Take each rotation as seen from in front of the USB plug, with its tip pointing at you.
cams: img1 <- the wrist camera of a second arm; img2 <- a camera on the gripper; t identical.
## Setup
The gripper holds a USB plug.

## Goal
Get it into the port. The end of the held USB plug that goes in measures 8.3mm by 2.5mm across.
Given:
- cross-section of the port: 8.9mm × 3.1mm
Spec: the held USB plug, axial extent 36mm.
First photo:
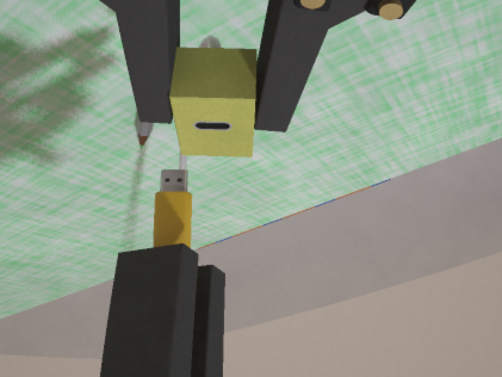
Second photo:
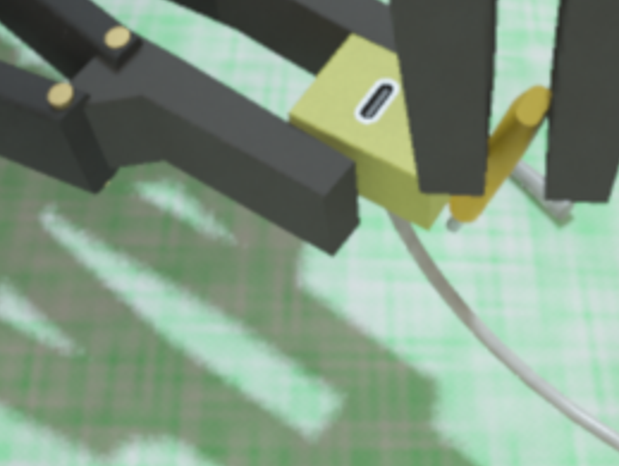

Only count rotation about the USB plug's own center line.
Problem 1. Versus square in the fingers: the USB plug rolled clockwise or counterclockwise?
Counterclockwise

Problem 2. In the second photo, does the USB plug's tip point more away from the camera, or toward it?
Away

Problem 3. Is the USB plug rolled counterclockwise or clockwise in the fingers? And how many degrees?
24 degrees counterclockwise
